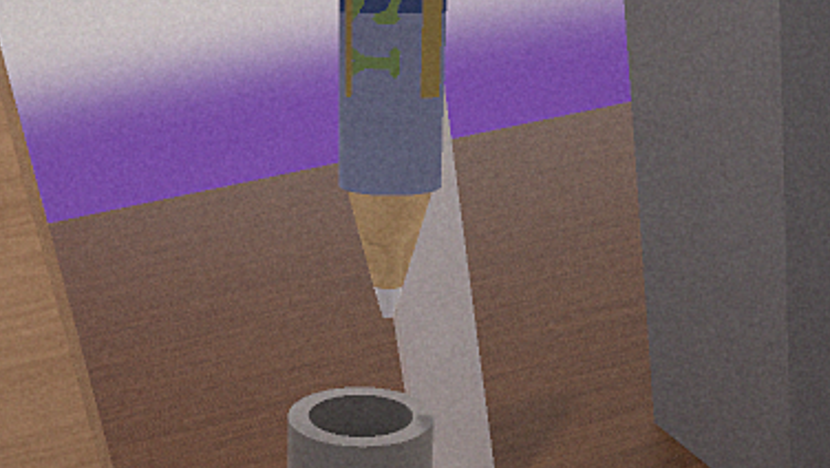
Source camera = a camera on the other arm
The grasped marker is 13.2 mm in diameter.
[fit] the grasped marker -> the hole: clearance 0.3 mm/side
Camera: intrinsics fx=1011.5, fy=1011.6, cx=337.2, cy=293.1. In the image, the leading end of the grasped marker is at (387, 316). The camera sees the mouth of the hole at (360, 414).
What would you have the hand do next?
Move the grasped marker 3.4 mm left and 6.2 mm closer to the camera. Then slide it straight in.
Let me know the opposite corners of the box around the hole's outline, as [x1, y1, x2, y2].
[308, 394, 413, 436]
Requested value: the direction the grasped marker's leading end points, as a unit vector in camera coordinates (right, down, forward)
[0.00, 0.95, 0.30]
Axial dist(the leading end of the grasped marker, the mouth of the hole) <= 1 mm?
no
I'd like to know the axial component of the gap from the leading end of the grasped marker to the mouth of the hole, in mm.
11.7 mm
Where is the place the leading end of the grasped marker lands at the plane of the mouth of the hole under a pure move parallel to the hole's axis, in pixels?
(386, 397)
